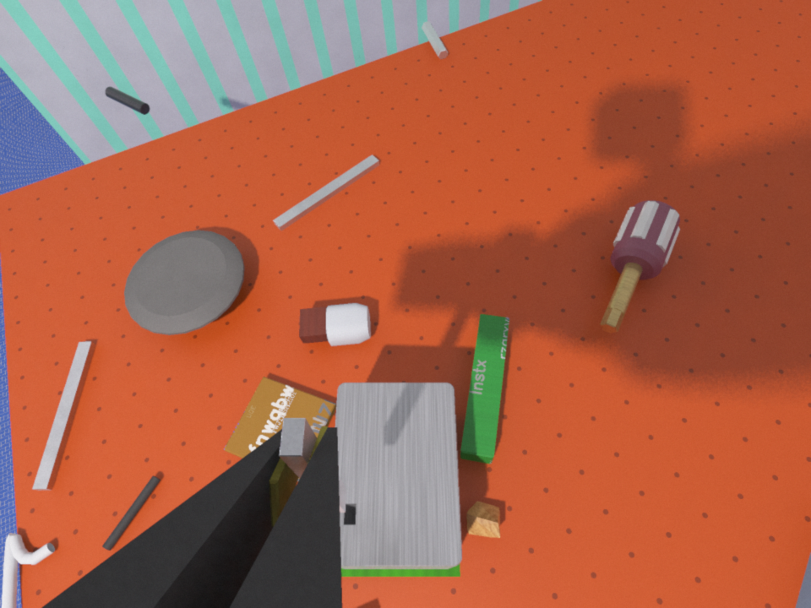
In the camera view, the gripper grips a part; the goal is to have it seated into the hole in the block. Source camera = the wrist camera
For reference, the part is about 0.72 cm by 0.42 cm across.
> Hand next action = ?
It's lined up and straight, so guide it straight in.
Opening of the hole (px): (350, 514)
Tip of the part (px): (339, 500)
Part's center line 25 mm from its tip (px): (329, 486)
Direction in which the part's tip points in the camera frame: [0.00, 0.48, 0.87]
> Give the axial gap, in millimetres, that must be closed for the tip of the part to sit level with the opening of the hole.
Hard to tell from nearly end-on: probably 22 to 44 mm. A side view would help.
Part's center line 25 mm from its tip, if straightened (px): (329, 487)
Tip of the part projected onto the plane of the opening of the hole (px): (350, 514)
